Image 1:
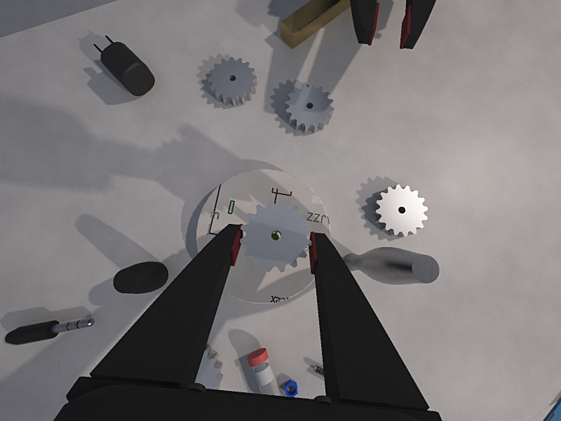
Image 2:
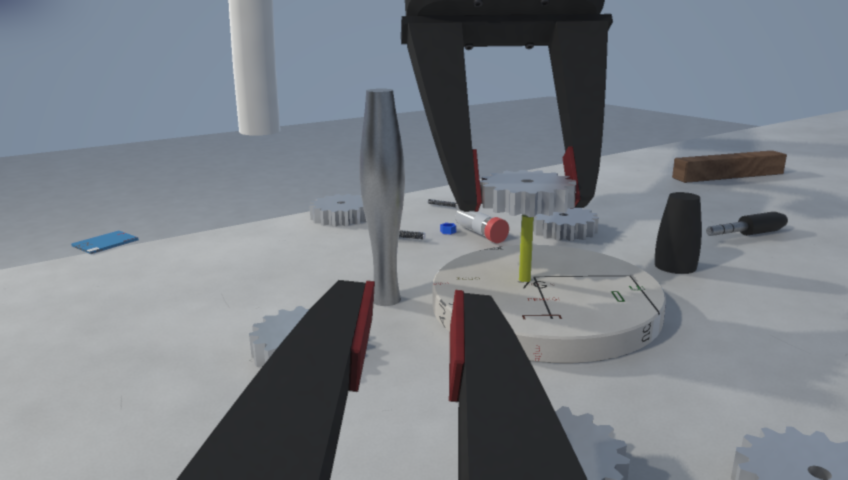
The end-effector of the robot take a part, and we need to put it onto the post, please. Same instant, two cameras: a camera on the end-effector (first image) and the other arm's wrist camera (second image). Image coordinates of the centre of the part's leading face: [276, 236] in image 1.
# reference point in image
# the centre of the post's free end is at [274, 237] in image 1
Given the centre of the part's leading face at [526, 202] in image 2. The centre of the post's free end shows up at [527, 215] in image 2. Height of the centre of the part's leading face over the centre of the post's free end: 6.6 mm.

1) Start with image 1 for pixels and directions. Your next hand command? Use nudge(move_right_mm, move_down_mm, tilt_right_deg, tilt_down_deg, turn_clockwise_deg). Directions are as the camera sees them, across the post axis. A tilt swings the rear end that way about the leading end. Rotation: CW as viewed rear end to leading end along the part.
nudge(-1.1, 0.3, 0, 0, 0)
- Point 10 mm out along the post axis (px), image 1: [274, 236]
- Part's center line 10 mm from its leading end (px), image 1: [276, 235]
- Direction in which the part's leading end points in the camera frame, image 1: [-0.03, 0.17, 0.99]
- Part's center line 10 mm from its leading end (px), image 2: [527, 182]
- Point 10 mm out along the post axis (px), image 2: [528, 195]
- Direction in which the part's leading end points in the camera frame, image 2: [0.02, 0.94, 0.33]
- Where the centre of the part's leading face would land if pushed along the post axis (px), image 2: [525, 215]
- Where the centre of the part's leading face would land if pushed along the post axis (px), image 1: [276, 237]
